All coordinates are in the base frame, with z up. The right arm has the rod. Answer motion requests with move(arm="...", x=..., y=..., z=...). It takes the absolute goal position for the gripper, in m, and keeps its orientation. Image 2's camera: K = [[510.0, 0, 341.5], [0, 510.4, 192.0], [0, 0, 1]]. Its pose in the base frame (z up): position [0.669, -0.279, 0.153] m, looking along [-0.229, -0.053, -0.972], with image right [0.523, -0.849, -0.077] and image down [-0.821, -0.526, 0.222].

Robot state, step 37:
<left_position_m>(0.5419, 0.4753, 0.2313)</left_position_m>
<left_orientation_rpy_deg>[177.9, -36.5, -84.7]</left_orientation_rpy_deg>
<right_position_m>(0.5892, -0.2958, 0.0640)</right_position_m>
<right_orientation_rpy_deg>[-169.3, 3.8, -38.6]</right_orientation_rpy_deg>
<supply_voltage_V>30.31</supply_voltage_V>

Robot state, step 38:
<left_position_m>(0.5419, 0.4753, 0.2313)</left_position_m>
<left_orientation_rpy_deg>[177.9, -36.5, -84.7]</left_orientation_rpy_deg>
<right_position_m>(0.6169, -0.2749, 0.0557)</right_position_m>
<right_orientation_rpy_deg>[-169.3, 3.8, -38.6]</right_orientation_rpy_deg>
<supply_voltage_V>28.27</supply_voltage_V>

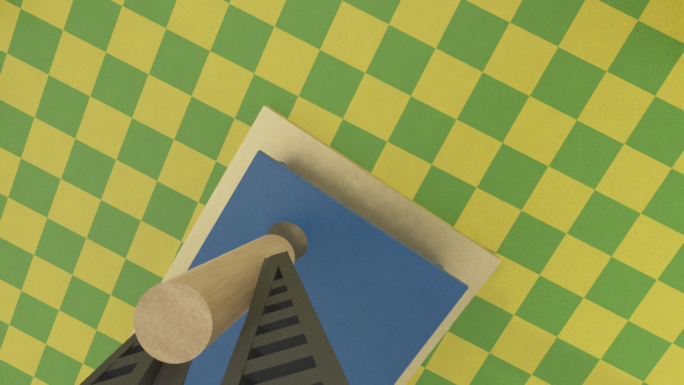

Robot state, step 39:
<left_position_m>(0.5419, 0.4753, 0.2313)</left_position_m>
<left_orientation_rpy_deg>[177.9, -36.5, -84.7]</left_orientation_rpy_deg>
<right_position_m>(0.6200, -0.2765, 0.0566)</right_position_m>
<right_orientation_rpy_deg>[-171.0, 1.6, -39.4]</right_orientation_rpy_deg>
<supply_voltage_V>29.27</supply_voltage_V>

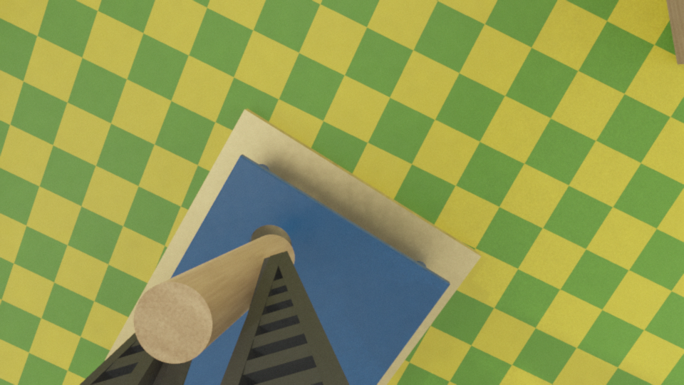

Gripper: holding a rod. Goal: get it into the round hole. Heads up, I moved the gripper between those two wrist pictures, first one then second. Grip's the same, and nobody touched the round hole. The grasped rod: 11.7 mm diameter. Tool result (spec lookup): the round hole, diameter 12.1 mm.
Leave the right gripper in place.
move(arm="right", x=0.6200, y=-0.2765, z=0.0566)
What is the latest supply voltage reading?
29.27 V
